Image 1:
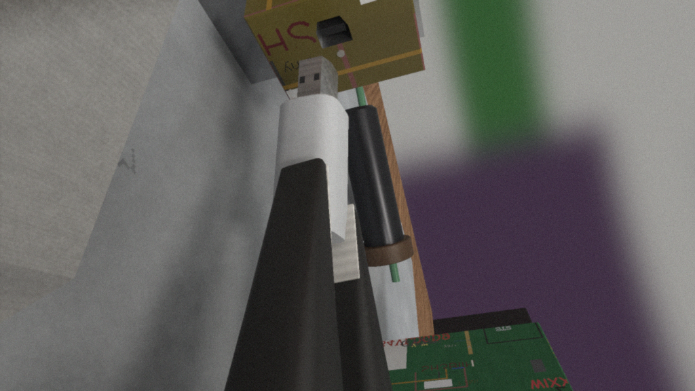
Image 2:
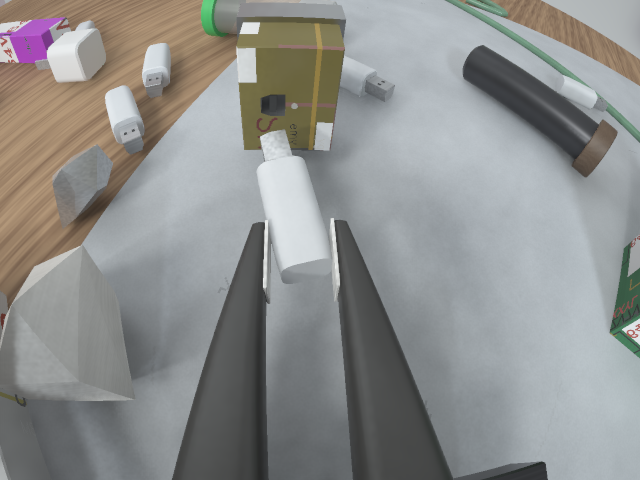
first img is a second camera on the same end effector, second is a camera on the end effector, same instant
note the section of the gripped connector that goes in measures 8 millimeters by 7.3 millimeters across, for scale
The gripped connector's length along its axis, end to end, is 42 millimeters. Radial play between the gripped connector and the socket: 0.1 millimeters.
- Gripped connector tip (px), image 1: (316, 66)
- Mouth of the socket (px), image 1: (332, 31)
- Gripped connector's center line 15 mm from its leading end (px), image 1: (314, 122)
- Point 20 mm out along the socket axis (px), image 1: (335, 86)
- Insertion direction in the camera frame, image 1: [-0.04, -0.83, 0.56]
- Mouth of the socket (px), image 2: (273, 105)
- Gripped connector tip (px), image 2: (272, 140)
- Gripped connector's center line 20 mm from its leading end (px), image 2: (287, 196)
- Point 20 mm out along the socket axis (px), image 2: (270, 149)
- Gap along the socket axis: 11.2 mm
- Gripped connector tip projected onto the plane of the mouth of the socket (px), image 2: (274, 116)
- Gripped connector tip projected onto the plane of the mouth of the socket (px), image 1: (316, 37)
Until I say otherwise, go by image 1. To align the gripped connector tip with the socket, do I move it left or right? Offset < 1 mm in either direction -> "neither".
Right
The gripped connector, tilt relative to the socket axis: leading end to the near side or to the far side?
Near side
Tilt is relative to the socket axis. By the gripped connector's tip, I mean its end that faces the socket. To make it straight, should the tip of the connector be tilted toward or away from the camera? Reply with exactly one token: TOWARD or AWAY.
AWAY
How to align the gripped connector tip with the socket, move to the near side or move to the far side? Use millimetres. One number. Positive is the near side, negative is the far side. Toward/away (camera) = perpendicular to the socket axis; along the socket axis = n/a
1.6
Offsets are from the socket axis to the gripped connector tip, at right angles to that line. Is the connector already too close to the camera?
No
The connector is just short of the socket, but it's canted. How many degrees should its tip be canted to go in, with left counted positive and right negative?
+3°
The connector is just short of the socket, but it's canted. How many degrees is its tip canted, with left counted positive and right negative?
-3°
